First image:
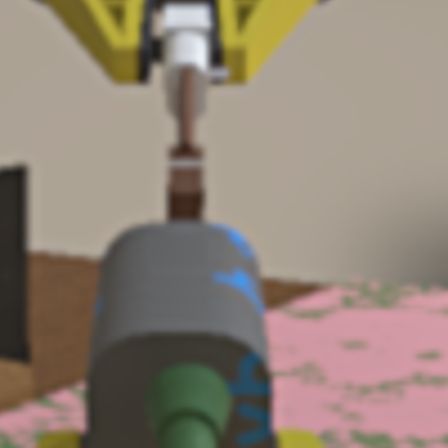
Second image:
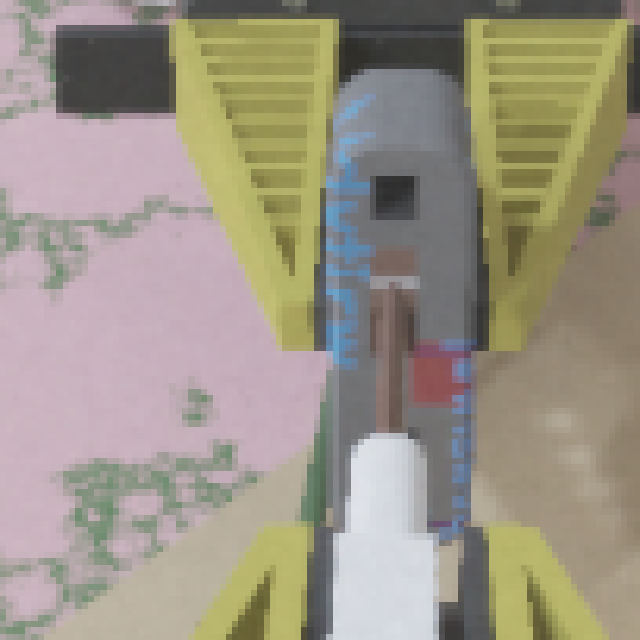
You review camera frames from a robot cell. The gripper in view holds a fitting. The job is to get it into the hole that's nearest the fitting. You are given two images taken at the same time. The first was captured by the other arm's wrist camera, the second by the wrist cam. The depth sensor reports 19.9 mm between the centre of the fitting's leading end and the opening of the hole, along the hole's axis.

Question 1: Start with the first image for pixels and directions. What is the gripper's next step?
It's lined up and straight, so guide it straight in.
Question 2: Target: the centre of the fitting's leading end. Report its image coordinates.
(185, 210)
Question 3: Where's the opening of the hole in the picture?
(186, 279)
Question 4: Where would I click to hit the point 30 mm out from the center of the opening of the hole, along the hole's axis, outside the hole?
(185, 180)
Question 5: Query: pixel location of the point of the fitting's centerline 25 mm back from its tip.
(186, 140)
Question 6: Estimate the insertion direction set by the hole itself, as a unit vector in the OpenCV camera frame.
[0.00, 0.40, -0.92]
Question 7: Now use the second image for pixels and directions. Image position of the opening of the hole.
(394, 197)
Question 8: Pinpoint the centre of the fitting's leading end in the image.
(394, 266)
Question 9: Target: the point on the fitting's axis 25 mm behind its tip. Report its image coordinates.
(391, 369)
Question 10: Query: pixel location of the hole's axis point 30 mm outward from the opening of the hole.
(394, 305)
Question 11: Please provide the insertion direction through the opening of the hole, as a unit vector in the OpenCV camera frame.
[0.01, -0.41, 0.91]
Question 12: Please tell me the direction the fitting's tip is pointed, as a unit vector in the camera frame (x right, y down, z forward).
[0.02, -0.41, 0.91]
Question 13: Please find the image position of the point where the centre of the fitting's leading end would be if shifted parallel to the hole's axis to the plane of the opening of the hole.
(394, 197)
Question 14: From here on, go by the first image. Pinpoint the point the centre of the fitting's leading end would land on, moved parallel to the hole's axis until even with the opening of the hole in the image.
(186, 279)
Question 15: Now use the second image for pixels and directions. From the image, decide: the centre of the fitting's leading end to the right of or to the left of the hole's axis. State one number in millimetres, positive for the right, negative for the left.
0.0
